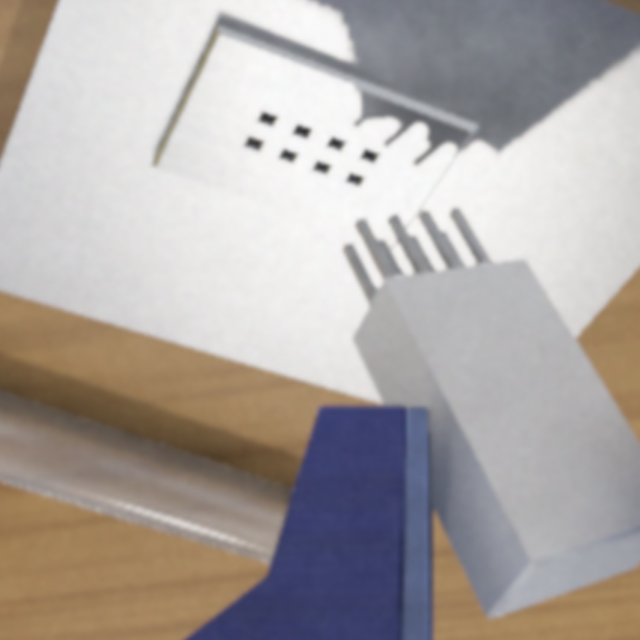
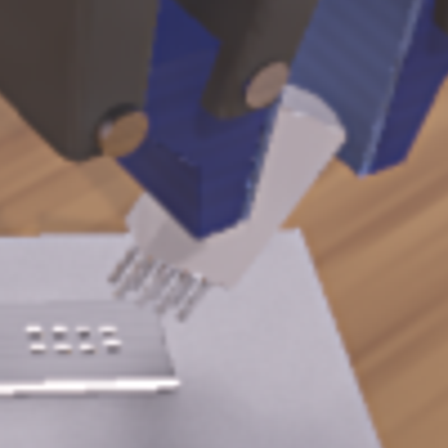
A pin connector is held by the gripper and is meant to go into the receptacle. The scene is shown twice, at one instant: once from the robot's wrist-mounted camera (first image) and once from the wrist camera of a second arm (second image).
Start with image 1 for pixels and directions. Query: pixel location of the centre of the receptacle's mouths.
[312, 150]
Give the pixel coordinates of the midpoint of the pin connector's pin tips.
[401, 227]
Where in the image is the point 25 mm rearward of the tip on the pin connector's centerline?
[583, 557]
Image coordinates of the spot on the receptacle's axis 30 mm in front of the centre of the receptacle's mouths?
[262, 547]
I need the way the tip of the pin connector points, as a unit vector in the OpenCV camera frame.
[-0.44, -0.70, 0.57]
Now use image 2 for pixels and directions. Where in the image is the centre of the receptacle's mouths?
[74, 340]
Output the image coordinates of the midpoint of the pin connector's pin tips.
[145, 301]
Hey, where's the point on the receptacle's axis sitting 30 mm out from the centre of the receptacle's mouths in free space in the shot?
[102, 89]
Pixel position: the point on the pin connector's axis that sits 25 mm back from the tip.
[287, 103]
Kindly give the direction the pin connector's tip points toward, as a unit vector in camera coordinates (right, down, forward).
[-0.47, 0.72, 0.51]
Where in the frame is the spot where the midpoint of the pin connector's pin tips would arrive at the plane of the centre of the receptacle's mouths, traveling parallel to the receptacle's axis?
[140, 337]
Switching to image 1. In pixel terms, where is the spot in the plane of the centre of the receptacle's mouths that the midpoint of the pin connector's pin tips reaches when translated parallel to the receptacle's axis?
[403, 179]
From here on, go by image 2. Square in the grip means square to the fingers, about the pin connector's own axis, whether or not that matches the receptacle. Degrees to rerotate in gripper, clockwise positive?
-25°
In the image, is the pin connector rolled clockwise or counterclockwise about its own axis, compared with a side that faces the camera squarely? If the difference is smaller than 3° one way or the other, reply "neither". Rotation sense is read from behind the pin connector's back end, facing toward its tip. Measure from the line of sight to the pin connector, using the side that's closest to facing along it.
counterclockwise
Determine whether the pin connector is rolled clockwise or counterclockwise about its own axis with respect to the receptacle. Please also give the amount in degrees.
counterclockwise, 4°
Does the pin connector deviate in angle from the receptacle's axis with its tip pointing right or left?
left
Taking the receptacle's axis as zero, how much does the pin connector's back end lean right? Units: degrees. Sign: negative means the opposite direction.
25
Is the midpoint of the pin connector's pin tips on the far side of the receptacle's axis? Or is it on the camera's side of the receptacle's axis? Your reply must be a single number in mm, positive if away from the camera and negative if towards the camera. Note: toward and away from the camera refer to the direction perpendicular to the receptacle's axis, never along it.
1.9
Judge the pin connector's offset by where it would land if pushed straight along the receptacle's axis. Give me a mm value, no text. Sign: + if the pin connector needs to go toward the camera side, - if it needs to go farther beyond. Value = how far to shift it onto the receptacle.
1.9
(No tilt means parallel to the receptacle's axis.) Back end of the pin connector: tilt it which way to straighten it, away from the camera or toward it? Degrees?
Toward the camera, 11°
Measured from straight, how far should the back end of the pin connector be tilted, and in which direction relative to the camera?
11°, toward the camera
